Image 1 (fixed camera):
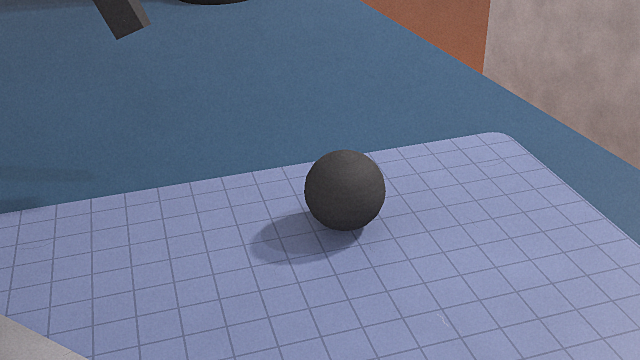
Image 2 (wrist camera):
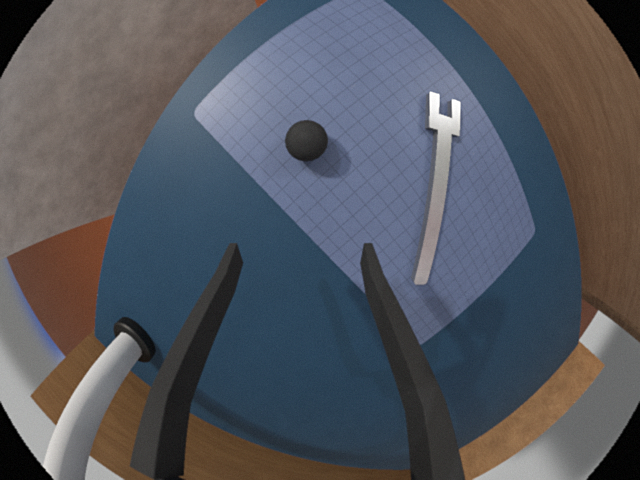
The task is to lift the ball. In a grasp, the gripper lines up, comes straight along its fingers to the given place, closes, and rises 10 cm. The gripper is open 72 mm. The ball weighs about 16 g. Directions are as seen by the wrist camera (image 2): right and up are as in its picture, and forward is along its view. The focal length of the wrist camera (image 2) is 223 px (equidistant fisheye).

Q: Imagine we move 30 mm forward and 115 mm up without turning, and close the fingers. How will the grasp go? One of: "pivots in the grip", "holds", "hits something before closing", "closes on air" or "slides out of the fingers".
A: closes on air

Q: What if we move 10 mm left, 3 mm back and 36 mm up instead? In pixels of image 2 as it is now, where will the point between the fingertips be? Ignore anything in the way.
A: [282, 191]

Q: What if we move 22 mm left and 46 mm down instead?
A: [265, 327]

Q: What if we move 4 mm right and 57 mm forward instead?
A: [310, 249]

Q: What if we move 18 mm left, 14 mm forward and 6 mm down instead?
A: [274, 261]
